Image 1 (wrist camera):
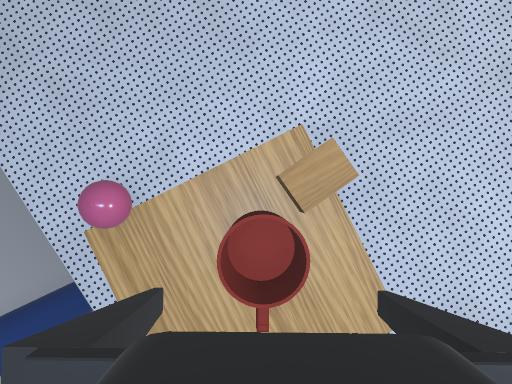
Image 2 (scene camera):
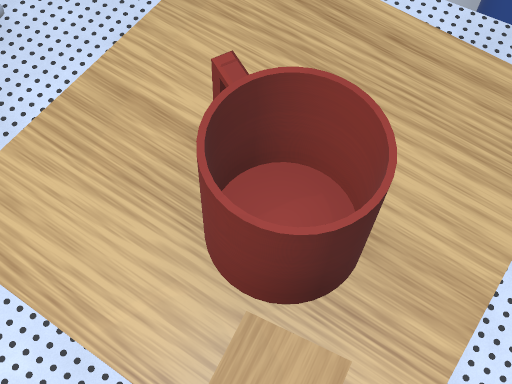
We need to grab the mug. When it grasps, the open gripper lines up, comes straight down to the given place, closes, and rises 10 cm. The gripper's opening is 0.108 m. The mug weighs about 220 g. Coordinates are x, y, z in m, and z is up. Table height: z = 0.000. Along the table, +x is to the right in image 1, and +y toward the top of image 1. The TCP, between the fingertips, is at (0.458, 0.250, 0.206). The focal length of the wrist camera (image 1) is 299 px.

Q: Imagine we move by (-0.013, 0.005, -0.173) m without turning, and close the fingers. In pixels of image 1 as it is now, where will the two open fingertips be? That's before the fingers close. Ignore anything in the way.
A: (198, 240) and (298, 241)

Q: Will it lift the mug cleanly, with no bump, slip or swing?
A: No.

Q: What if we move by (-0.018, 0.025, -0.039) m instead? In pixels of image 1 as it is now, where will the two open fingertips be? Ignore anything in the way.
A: (152, 239) and (322, 242)

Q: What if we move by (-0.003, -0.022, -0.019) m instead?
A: (167, 326) and (358, 329)

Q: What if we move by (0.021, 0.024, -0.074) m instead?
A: (220, 233) and (363, 235)

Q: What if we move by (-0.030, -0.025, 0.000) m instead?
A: (103, 349) and (319, 351)

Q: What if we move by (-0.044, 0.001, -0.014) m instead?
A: (90, 289) and (286, 292)

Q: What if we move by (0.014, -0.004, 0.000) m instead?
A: (191, 307) and (405, 310)

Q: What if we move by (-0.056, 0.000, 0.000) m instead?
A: (50, 299) and (266, 302)
